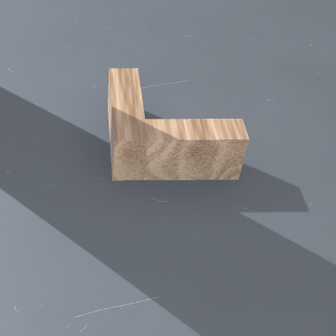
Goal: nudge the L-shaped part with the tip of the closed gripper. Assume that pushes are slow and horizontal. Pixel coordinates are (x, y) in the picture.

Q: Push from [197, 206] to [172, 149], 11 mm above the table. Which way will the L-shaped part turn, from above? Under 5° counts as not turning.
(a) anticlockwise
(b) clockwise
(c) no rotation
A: a
